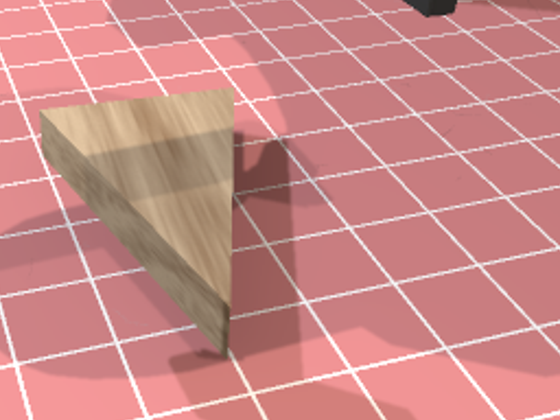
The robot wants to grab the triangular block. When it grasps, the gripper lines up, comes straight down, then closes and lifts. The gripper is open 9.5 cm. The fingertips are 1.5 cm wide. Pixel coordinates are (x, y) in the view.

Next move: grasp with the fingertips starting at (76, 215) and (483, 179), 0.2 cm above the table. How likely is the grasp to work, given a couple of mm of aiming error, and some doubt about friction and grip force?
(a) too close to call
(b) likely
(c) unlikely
b
